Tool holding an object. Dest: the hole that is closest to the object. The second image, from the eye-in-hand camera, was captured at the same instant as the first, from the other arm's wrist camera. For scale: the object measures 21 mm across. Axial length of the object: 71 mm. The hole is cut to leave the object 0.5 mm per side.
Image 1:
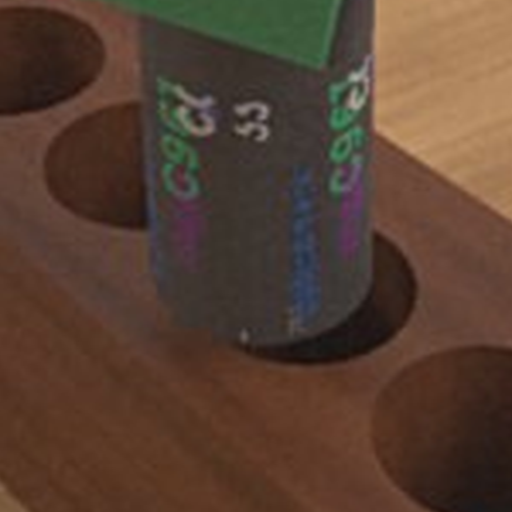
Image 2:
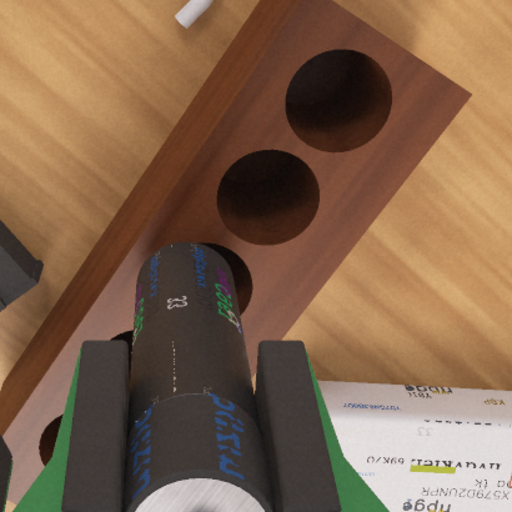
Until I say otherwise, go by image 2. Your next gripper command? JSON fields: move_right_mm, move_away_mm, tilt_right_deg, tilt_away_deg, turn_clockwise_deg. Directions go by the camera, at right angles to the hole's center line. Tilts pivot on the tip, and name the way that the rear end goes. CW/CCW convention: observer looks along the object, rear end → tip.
{"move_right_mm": 3.8, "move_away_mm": 3.4, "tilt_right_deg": 0, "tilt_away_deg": 0, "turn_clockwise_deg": 0}
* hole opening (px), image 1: (303, 285)
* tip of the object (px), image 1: (261, 269)
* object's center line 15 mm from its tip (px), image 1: (258, 144)
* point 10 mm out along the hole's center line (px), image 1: (302, 205)
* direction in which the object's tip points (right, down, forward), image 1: [0.06, 0.87, 0.49]
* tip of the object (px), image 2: (185, 285)
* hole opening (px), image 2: (202, 288)
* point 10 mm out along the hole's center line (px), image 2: (205, 310)
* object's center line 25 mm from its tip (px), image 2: (188, 349)
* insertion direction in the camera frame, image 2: [0.00, -0.30, 0.95]
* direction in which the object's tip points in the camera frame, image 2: [0.00, -0.30, 0.95]
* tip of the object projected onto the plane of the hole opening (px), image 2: (184, 275)
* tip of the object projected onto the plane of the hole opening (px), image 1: (261, 306)
